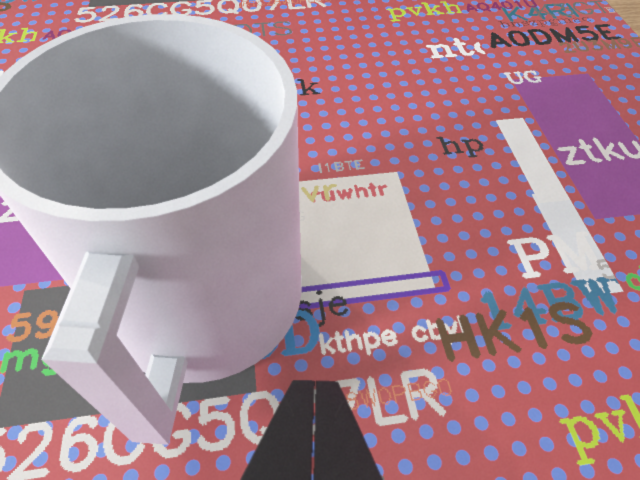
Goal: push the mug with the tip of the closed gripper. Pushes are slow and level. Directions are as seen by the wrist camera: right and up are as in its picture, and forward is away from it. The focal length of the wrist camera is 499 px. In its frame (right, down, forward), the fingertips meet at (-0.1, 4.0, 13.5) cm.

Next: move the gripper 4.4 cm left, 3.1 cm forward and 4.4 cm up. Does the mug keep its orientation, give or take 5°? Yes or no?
Yes
